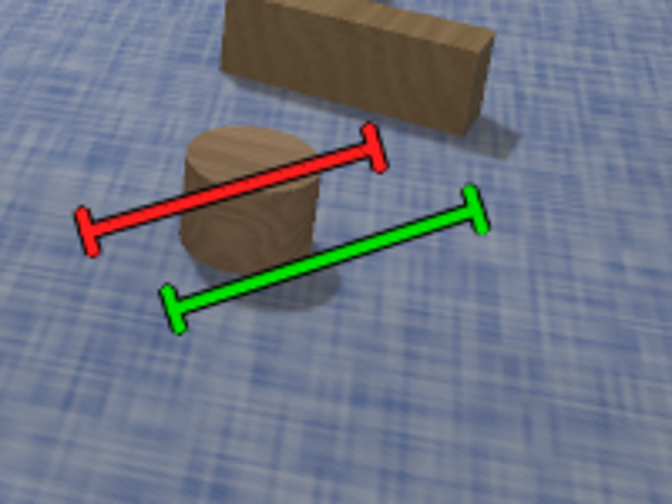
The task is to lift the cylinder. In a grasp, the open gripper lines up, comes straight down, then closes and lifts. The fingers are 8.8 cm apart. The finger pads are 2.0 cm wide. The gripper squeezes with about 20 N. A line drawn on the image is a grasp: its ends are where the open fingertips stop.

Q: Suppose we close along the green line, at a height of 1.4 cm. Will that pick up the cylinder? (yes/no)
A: no
